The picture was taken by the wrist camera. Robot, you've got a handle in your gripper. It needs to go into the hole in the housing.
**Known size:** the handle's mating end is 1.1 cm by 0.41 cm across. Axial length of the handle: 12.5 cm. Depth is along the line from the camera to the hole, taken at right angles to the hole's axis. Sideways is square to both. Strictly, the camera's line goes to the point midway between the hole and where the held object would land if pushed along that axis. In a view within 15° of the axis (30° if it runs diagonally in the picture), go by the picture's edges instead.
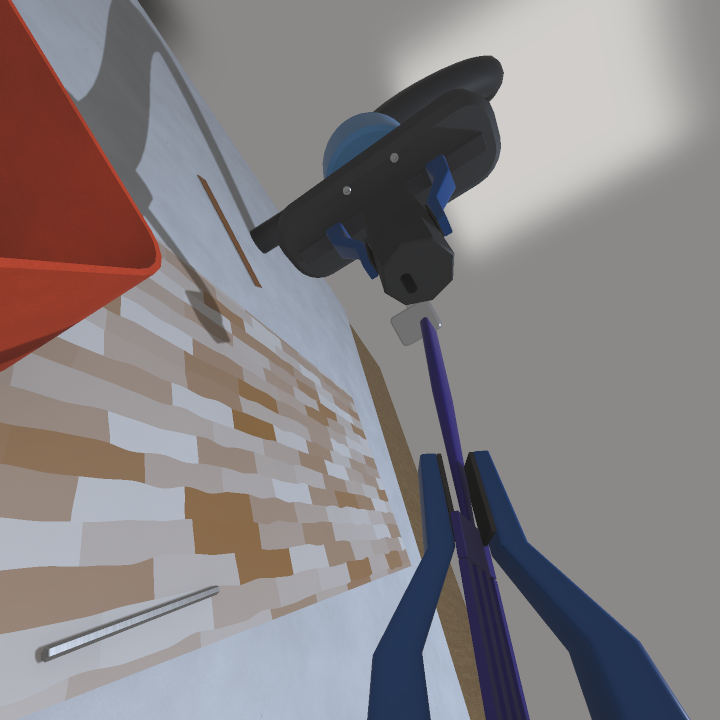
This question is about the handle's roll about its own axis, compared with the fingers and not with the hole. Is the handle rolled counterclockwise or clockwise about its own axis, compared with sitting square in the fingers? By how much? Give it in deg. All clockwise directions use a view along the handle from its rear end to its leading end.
counterclockwise, 32°

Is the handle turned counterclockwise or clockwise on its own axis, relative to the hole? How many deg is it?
counterclockwise, 3°

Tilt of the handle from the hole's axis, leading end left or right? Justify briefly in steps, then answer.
Leading end at (427, 322)
50 mm back along its center line: (445, 411)
If it were straight, that would be at (465, 414)
The difference has a component of 17.3 px left
At about 3.05 px/mm, that's 17.3 / 3.05 = 5.7 mm
Its rear end leans asin(5.7 / 50) = 7° that way, so its leading end points right
So: right

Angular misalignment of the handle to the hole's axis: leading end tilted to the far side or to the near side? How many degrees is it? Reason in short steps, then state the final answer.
Leading end at (427, 322)
50 mm back along its center line: (445, 411)
If it were straight, that would be at (465, 414)
The difference has a component of 7.9 px to the near side
At about 1.67 px/mm, that's 7.9 / 1.67 = 4.7 mm
Its rear end leans asin(4.7 / 50) = 5° that way, so its leading end points to the far side
So: far side, 5°

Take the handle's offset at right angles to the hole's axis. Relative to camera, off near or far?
Far

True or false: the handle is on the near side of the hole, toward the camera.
False
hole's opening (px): (408, 283)
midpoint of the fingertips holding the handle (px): (452, 462)
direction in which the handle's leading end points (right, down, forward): [0.02, -0.67, 0.74]
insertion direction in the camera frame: [-0.12, -0.69, 0.71]
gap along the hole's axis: 25.4 mm
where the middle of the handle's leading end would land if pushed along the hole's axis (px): (413, 290)
